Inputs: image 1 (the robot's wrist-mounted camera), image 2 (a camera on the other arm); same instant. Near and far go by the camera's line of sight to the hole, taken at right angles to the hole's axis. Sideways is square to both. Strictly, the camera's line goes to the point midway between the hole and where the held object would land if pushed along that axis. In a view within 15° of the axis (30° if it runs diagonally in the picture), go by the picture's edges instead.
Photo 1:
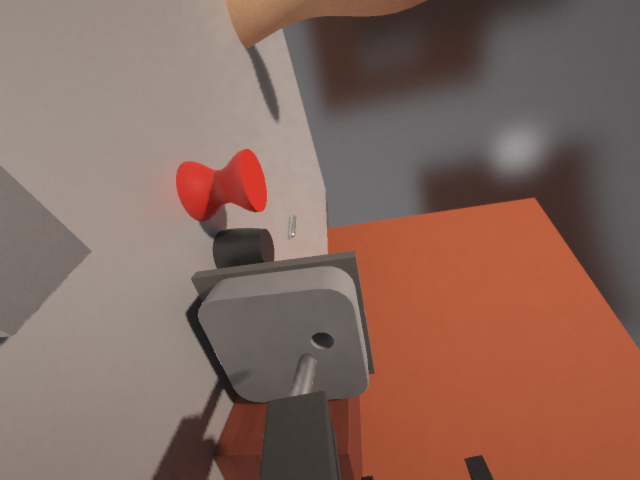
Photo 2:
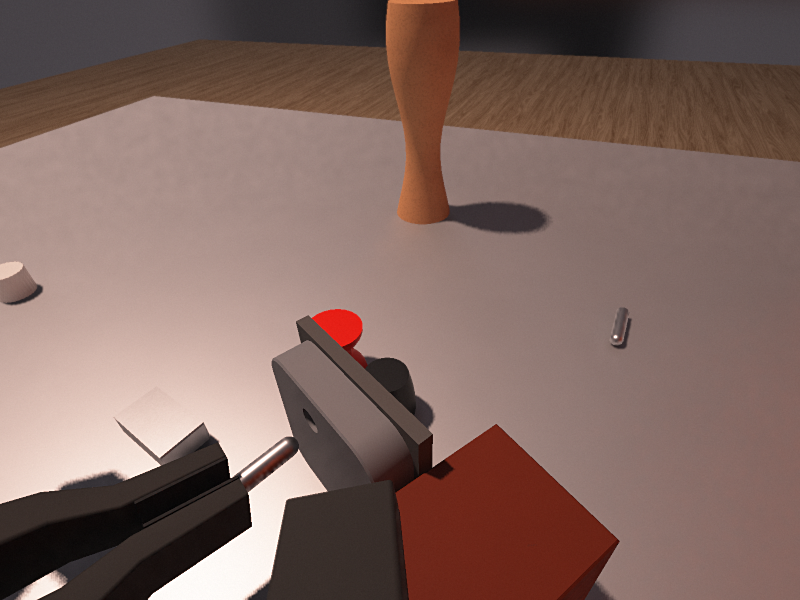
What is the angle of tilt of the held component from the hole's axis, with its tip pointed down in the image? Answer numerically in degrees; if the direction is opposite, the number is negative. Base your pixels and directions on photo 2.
-6

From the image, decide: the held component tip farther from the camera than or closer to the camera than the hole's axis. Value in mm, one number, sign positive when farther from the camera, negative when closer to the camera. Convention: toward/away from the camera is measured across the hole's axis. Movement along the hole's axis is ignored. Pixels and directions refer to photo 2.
3.8

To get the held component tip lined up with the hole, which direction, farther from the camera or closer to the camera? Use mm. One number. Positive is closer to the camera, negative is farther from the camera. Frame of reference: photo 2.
3.8

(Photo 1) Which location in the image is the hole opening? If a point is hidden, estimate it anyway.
(322, 341)

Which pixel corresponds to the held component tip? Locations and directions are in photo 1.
(309, 355)

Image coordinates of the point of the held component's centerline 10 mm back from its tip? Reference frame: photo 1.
(303, 379)

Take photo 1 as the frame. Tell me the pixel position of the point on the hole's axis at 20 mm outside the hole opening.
(318, 387)

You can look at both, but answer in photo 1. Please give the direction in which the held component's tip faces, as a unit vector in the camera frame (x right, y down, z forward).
[0.16, -0.51, 0.85]

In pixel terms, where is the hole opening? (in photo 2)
(310, 420)

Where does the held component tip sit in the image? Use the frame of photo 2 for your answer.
(296, 440)

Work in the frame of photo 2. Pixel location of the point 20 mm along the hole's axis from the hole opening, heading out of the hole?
(255, 455)

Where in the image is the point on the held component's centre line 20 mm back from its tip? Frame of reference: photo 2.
(244, 481)

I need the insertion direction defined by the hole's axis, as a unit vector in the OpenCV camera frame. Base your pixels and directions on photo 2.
[0.77, -0.42, 0.48]

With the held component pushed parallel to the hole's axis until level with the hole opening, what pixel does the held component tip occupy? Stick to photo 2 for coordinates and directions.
(312, 430)

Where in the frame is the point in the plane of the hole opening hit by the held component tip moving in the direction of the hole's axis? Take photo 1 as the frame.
(310, 342)

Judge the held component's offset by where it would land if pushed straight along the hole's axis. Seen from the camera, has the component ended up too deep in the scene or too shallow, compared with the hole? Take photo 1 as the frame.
Too deep

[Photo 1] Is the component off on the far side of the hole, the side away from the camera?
Yes

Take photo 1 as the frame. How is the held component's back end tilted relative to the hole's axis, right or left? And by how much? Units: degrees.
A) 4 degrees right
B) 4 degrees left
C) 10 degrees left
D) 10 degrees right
B
